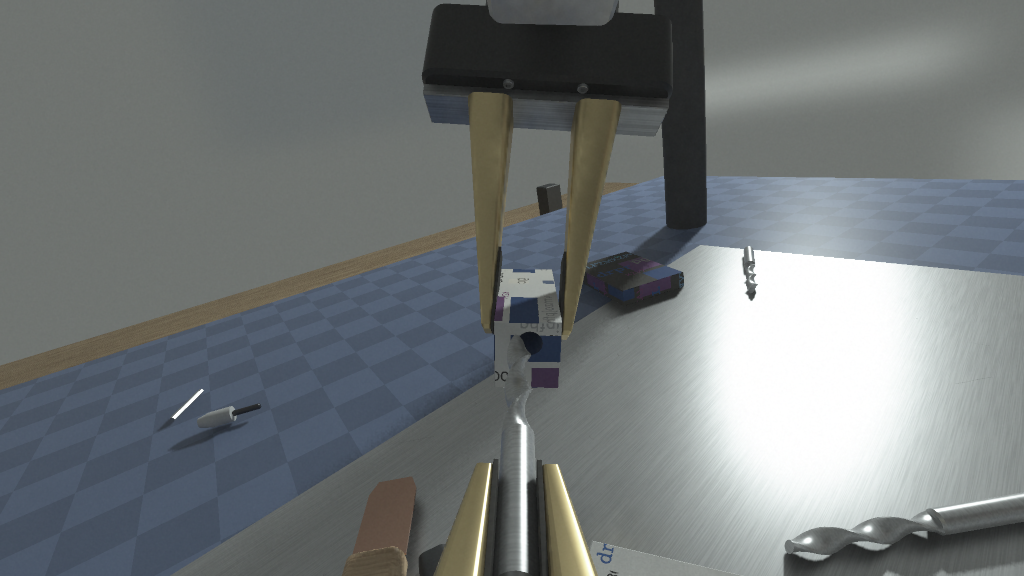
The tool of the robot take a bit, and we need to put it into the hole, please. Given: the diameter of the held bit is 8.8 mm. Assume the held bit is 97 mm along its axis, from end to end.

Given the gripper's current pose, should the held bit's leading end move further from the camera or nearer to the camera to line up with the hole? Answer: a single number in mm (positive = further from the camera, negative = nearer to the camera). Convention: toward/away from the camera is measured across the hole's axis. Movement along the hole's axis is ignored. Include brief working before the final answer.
Leading end at (519, 344), hole at (529, 343)
Gap along the axis ≈ 0.6 mm
Pushed straight in, it lands at (519, 343)
Its miss has a component of 0.3 px further from the camera
Scale that way ≈ 2.36 px/mm
Offset = 0.3 / 2.36 = 0.1 mm
Answer: -0.1
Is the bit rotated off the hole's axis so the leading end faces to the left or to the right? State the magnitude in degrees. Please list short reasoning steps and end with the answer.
Leading end at (519, 344)
50 mm back along its center line: (518, 428)
If it were straight, that would be at (517, 428)
The difference has a component of 0.6 px to the right
At about 3.63 px/mm, that's 0.6 / 3.63 = 0.2 mm
Its rear end leans asin(0.2 / 50) = 0° that way
Answer: 0°
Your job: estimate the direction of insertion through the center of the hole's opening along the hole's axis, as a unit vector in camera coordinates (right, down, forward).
[0.03, -0.34, 0.94]
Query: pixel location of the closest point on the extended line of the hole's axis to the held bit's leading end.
(529, 344)
